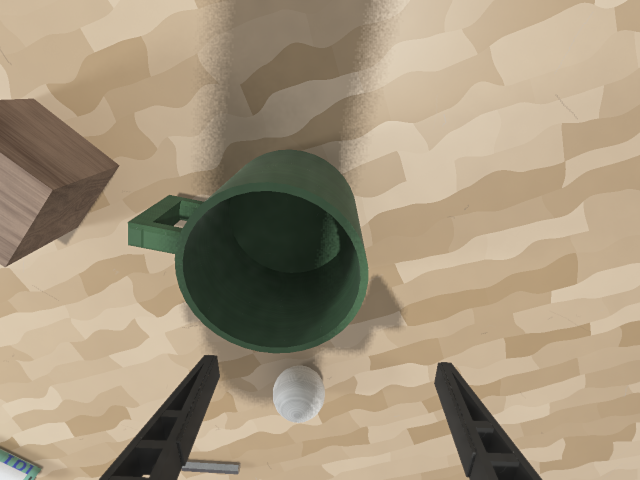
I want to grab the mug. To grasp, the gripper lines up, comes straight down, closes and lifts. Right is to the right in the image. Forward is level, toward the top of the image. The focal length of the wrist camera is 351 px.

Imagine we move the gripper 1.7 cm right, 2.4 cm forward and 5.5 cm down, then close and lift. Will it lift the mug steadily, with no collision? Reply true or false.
true

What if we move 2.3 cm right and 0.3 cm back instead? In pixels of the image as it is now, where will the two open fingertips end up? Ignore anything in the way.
(281, 374) and (498, 381)

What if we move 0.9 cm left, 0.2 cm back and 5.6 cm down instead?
(235, 289) and (389, 293)

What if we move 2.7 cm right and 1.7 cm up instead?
(284, 406) and (534, 415)

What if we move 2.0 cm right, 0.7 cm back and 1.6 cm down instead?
(279, 352) and (472, 358)

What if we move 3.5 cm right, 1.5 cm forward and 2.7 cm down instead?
(315, 293) and (507, 297)

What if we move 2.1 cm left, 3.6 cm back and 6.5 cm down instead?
(223, 331) and (360, 335)

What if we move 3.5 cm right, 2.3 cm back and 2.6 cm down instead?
(315, 364) and (490, 370)
